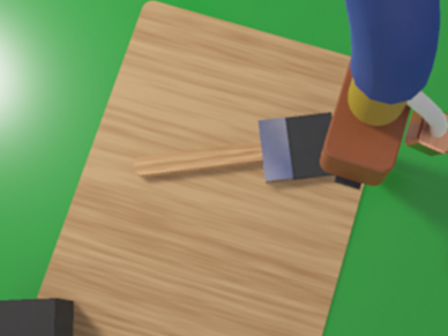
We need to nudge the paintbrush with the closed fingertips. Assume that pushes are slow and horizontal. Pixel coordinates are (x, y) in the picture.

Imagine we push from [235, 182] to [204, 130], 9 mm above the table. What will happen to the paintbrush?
It slides, and turns clockwise by about 25° (seen from above).
